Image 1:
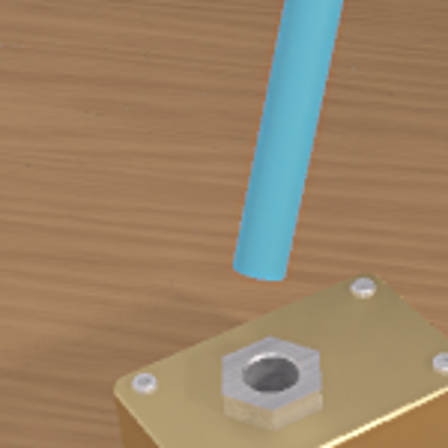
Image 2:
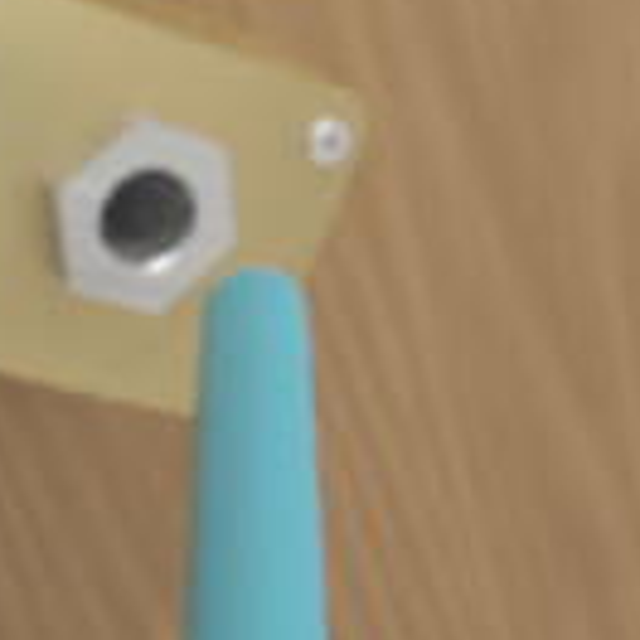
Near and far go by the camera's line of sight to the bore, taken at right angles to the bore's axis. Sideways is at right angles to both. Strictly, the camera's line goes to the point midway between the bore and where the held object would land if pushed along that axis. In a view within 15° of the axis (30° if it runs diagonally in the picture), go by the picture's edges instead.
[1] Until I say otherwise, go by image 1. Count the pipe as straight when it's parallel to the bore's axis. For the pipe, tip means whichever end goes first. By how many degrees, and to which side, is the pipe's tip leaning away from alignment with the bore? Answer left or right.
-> 16 degrees, left

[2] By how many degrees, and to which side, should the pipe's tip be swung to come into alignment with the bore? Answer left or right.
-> 16 degrees, right

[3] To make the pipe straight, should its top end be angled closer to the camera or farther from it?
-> It should be angled closer to the camera.
